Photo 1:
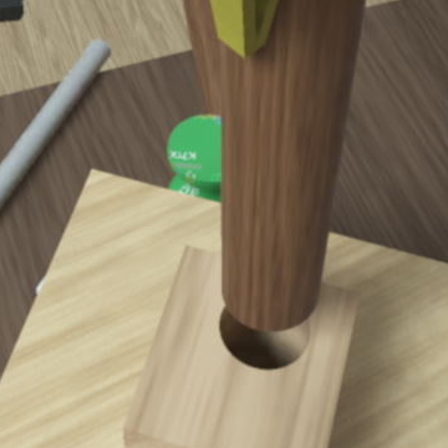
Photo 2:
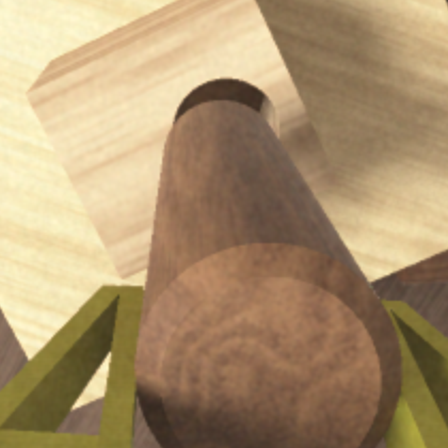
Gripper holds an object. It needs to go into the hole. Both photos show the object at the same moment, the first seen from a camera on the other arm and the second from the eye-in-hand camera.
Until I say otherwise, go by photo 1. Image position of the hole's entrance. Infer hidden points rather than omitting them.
(264, 327)
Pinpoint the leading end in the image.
(269, 294)
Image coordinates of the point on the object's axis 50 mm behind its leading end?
(281, 135)
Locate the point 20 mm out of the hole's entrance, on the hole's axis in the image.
(276, 285)
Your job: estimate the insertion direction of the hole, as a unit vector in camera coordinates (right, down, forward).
[-0.02, 0.55, 0.84]
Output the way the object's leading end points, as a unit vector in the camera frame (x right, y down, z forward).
[0.06, 0.60, 0.80]
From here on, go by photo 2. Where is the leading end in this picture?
(220, 156)
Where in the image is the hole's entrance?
(226, 130)
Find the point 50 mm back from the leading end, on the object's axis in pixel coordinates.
(235, 224)
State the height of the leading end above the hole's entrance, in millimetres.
18 mm
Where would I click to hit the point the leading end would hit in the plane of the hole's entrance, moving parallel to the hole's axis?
(217, 130)
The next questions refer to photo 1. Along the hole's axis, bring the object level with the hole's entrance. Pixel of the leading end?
(259, 332)
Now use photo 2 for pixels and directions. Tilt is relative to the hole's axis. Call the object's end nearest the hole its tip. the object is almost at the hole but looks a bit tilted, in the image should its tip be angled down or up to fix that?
its tip should be angled up.
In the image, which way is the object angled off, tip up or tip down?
Tip down
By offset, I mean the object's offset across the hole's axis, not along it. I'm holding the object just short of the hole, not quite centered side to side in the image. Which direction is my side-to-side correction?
Rightward.
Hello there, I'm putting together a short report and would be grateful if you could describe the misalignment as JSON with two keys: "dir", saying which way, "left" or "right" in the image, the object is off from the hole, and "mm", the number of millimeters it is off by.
{"dir": "left", "mm": 2}
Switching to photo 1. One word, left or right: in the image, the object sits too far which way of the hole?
left
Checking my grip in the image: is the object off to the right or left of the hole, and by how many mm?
Left, 1 mm
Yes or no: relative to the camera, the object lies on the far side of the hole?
No
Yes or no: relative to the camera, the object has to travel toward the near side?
No
